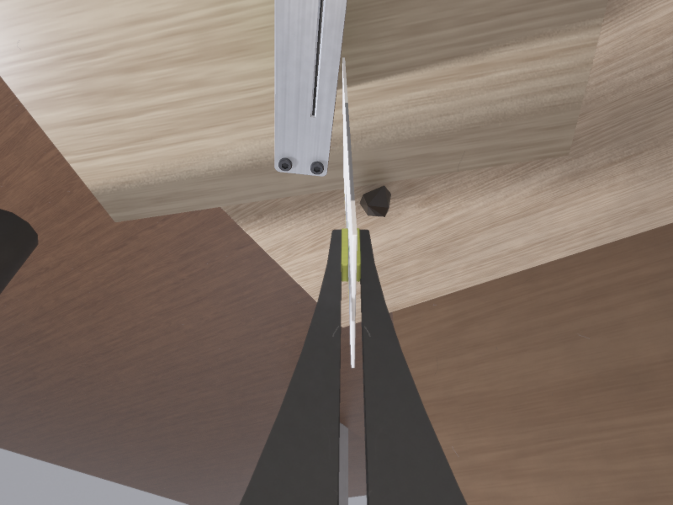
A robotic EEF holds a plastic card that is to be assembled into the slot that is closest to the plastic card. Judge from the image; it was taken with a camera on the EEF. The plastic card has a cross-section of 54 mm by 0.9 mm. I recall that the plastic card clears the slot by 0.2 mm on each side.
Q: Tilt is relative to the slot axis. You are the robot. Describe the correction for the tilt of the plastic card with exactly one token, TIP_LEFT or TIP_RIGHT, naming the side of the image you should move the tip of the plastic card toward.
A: TIP_RIGHT

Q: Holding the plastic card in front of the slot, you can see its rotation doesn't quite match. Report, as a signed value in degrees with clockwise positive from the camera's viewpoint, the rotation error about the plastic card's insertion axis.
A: -8 degrees

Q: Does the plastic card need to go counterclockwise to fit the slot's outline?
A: No

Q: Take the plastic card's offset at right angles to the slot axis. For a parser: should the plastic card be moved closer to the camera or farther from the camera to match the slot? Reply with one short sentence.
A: It should be moved closer to the camera.

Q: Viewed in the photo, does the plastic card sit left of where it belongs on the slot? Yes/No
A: No

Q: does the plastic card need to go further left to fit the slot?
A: yes
